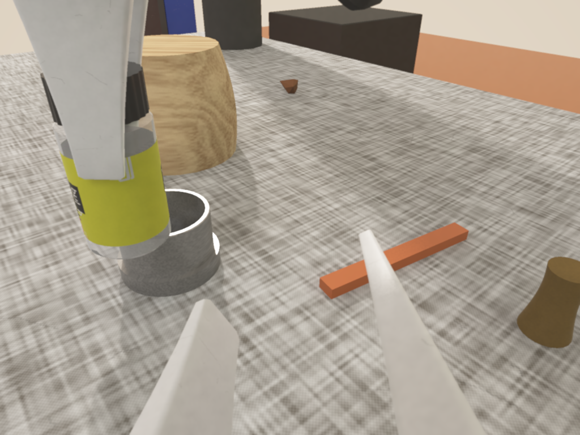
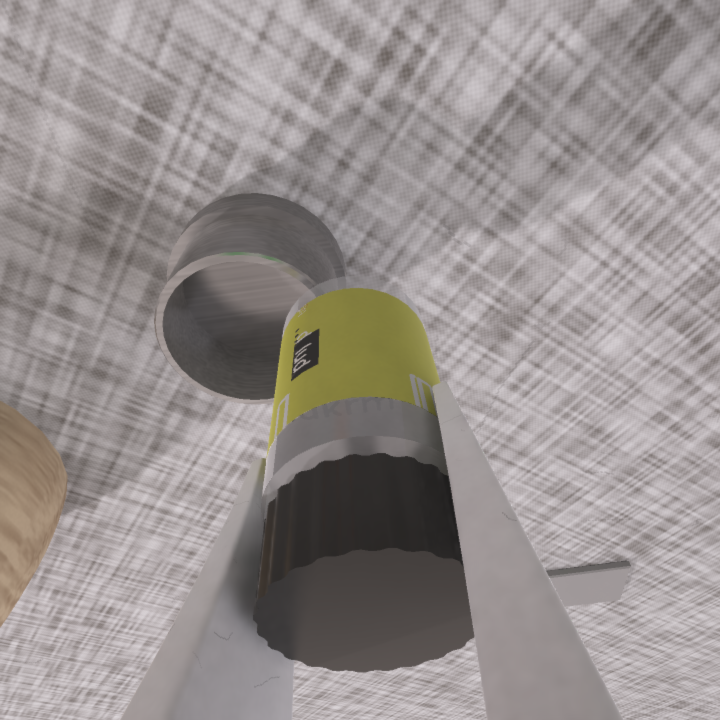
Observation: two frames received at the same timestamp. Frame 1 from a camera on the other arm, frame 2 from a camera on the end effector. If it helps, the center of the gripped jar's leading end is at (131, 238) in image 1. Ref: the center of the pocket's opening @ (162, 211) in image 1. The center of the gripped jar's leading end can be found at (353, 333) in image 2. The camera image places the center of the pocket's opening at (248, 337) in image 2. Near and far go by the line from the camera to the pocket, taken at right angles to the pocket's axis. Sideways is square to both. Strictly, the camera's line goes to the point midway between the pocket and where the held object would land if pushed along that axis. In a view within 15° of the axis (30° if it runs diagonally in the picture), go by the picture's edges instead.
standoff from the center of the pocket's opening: 0.0014 m
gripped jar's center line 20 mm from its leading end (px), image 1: (119, 187)
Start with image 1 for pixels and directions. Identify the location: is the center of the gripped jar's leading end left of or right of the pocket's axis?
left
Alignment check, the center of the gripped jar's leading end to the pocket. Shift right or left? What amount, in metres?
right, 0.0124 m
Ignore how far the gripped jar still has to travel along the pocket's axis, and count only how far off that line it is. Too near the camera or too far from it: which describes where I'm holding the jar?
Too near the camera.
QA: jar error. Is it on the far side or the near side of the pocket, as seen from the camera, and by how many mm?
Near side, 16.7 mm
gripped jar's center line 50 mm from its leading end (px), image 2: (371, 566)
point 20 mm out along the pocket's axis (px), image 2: (233, 404)
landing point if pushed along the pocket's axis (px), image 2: (353, 329)
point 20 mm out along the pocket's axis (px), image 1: (153, 163)
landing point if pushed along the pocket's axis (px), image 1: (132, 241)
